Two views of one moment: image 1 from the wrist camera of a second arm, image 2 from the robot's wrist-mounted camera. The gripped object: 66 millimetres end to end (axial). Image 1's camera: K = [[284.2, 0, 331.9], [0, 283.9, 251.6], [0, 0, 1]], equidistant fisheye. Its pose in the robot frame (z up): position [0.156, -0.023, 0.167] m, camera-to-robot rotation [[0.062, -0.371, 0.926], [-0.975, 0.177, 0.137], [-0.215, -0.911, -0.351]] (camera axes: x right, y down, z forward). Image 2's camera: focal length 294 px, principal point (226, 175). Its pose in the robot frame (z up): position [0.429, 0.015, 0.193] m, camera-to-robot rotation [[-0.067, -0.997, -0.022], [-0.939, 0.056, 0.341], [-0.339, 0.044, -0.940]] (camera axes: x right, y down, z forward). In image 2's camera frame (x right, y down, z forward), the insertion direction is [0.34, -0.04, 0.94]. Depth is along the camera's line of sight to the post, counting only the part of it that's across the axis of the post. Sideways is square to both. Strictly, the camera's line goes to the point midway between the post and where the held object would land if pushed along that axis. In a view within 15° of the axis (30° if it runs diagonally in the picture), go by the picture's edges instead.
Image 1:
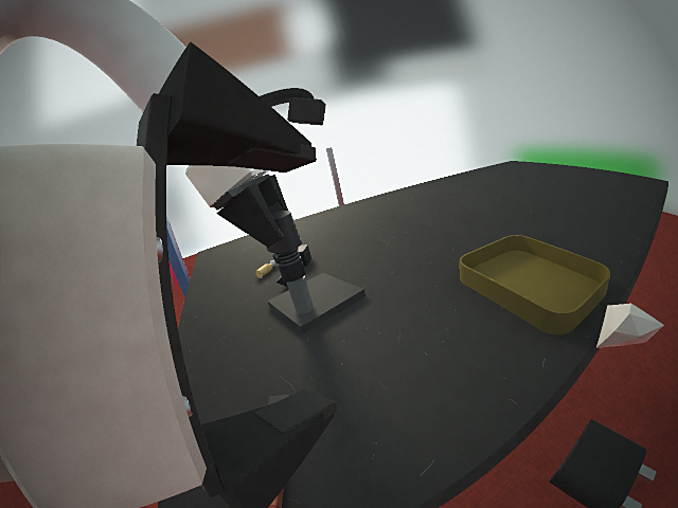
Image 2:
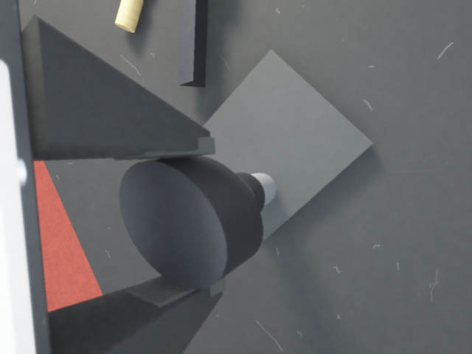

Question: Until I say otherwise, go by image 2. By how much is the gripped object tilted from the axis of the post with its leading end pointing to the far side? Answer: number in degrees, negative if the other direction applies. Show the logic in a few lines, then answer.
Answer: If it were straight, the gripped object would be seen about 18° from end-on
It's seen about 20° from end-on
Its rear end leans 20 - 18 = 2° to the far side, so its leading end points to the near side
Answer: -2

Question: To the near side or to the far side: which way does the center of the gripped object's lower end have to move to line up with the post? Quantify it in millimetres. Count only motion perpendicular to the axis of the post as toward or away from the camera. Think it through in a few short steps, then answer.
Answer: Image 2: leading end at (241, 196), post at (243, 195)
Image 1: leading end at (294, 276), post at (295, 278)
Let g be the gap along the axis, d the offset away from image 2's camera, and s the offset downward in image 2
s ≈ 0.4 mm
In image 2 it looks 1.3 mm out along the axis: 0.3 g + 0.95 d = 1.3
In image 1 it looks 2.9 mm out along the axis: 0.91 g - 0.4 s = 2.9
Solving: g = 3.4 mm, d = 0.3 mm
Answer: near side, 0.3 mm
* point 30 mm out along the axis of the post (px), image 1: (287, 252)
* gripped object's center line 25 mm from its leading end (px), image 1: (286, 254)
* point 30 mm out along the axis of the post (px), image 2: (223, 202)
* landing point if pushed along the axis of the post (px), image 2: (243, 196)
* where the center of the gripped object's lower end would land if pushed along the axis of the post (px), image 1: (295, 278)

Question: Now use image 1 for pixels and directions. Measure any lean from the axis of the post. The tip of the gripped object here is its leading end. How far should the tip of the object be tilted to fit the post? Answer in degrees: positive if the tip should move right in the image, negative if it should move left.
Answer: -2°

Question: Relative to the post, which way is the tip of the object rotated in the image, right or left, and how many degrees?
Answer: Right, 2 degrees
